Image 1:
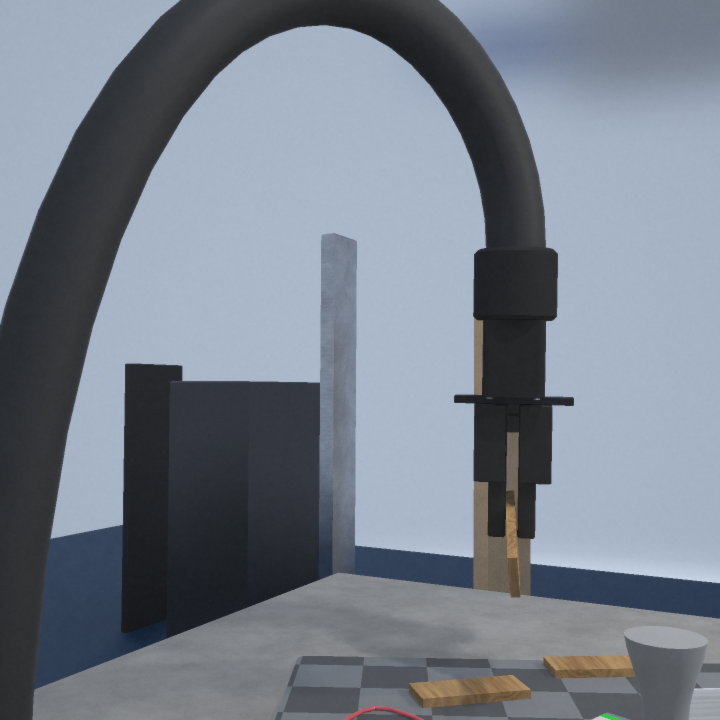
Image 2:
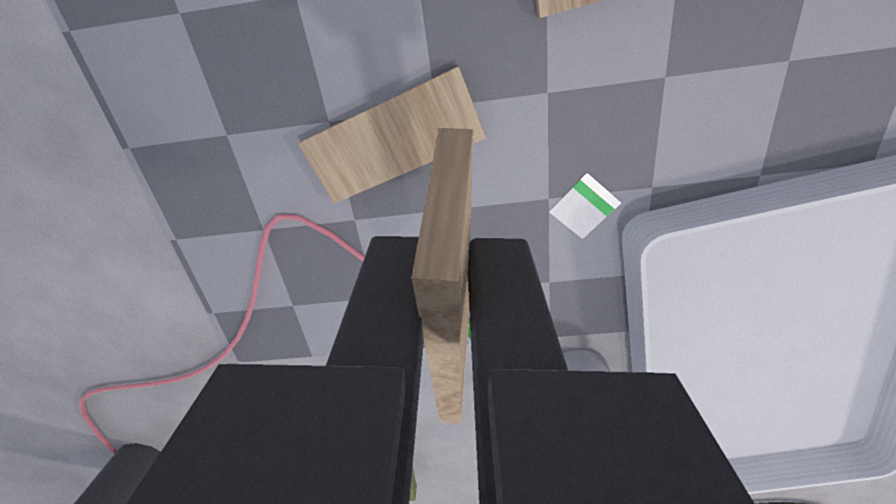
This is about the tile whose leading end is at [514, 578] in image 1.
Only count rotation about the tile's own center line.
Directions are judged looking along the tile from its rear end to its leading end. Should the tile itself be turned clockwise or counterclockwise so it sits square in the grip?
Counterclockwise

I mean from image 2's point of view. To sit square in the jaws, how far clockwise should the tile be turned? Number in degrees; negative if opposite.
-5

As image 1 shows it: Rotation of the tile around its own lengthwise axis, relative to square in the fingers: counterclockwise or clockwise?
Counterclockwise
